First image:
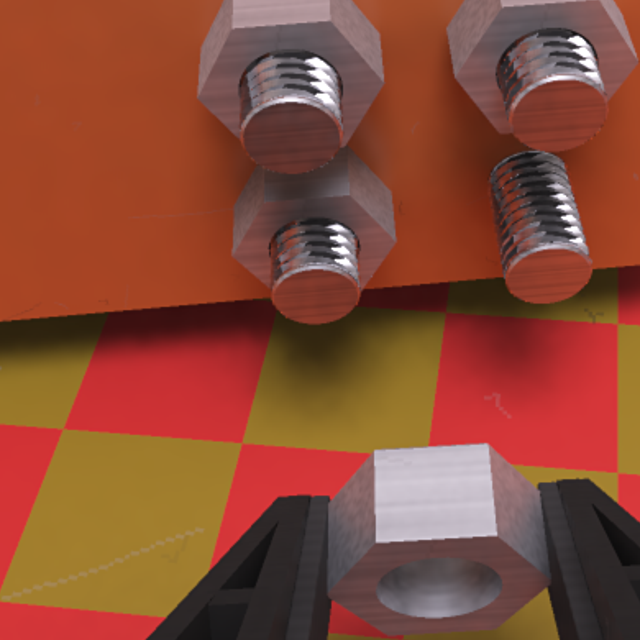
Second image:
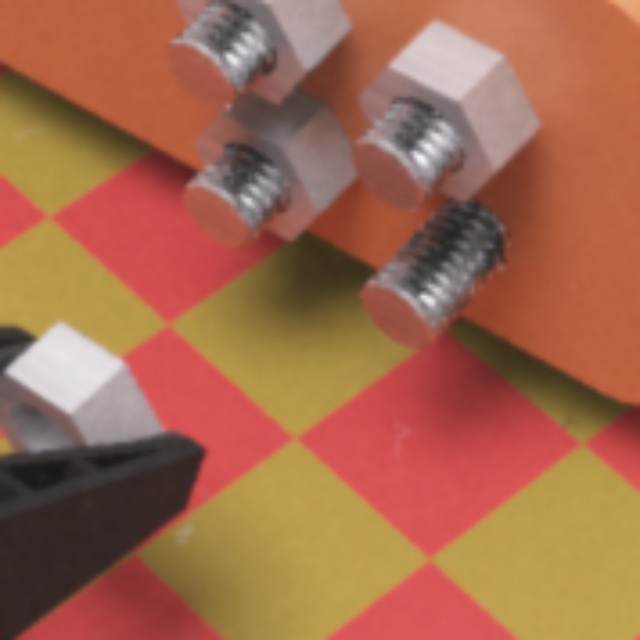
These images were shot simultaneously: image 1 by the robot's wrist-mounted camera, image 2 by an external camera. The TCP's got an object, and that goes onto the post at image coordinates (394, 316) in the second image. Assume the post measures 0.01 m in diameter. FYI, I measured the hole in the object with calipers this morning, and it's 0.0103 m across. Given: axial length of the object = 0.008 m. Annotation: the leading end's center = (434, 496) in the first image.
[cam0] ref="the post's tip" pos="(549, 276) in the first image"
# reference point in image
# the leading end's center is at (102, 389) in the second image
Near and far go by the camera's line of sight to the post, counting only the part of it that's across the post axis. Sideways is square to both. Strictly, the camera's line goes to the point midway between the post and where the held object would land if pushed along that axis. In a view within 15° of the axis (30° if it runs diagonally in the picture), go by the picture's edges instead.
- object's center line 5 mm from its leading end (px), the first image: (437, 549)
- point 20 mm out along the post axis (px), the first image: (582, 429)
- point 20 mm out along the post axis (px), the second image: (281, 436)
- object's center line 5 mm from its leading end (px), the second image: (69, 419)
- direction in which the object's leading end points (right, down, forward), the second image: [0.61, -0.55, 0.57]
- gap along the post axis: 30.3 mm
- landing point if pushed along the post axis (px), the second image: (282, 211)
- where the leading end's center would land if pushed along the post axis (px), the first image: (407, 241)
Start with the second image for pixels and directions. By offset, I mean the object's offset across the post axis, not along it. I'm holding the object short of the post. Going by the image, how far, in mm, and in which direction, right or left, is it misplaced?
17.0 mm, left
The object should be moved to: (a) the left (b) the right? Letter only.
b
